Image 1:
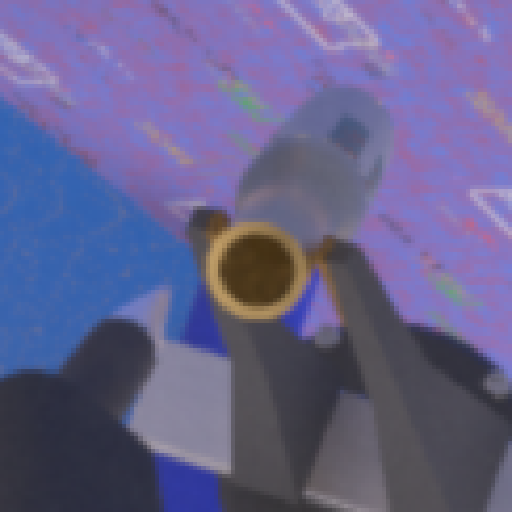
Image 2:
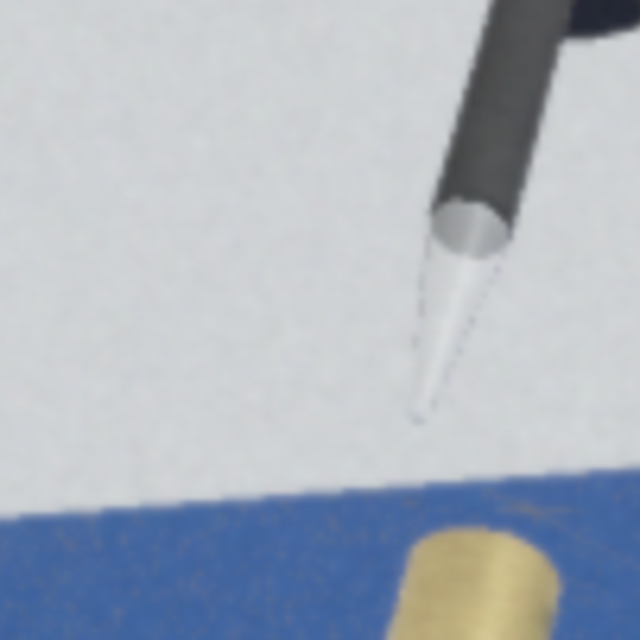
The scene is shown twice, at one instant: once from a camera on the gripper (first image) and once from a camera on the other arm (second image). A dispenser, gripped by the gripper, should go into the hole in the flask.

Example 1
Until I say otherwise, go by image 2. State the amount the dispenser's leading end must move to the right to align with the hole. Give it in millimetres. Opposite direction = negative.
+9

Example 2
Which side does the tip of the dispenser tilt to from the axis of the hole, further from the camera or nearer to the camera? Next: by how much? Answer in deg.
Further, 2°

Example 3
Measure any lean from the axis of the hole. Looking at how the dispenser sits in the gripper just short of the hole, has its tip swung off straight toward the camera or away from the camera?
Its tip has swung 2° away from the camera.
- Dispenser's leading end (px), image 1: (163,292)
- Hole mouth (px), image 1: (256,270)
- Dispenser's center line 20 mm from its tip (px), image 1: (127,343)
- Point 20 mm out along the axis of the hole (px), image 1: (231,310)
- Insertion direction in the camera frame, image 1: [0.30, -0.22, 0.93]
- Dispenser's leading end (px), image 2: (417,419)
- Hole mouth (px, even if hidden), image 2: (483,578)
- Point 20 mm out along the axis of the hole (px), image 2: (525,403)
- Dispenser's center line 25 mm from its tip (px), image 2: (472,219)
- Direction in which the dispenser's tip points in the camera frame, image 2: [-0.21, 0.85, -0.47]
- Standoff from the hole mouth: 16 mm
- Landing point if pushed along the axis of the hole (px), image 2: (379,556)
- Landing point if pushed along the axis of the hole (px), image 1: (187,263)

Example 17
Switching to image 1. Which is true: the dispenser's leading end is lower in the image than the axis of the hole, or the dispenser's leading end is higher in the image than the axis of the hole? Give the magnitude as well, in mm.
0 mm

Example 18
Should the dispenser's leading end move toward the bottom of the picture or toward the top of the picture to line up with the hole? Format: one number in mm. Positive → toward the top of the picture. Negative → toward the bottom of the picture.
0

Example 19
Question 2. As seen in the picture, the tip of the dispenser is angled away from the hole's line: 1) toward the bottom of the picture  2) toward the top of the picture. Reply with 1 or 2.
2

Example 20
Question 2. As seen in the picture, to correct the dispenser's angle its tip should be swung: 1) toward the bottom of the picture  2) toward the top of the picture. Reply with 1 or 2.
1
